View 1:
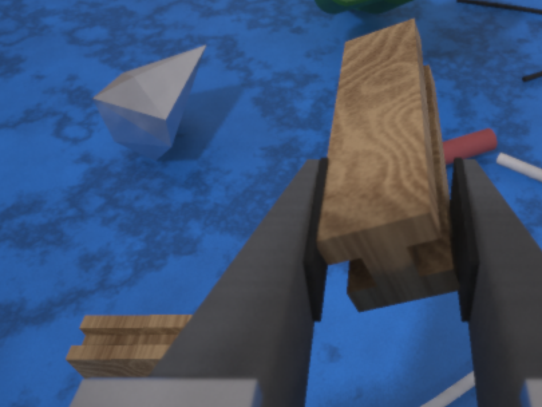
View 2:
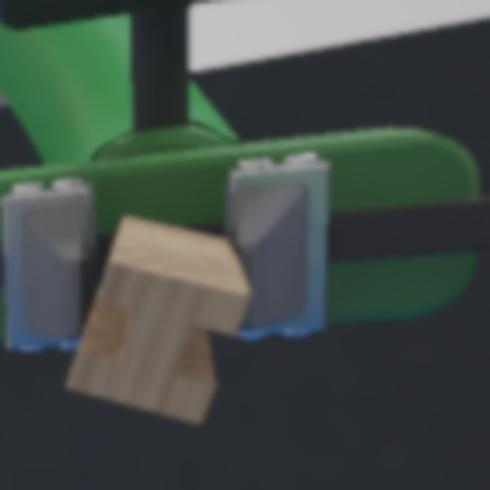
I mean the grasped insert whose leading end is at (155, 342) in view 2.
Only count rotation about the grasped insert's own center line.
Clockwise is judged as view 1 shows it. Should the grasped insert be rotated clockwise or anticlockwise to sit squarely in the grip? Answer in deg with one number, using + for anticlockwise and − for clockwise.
-19
